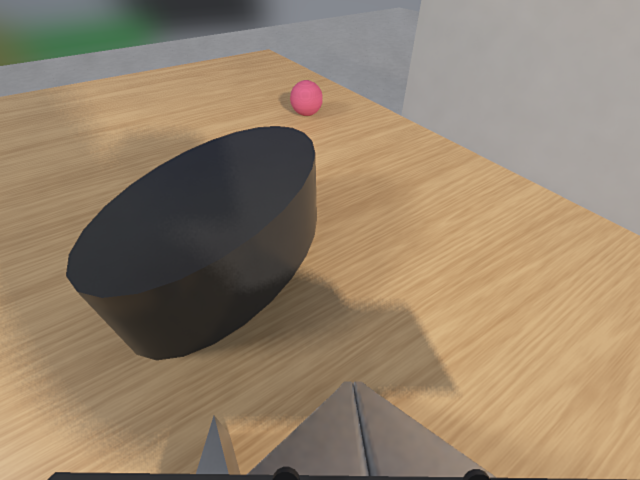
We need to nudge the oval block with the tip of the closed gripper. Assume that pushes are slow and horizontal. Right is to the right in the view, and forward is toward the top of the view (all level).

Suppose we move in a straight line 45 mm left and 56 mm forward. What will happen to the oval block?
It slides along with almost no turn.
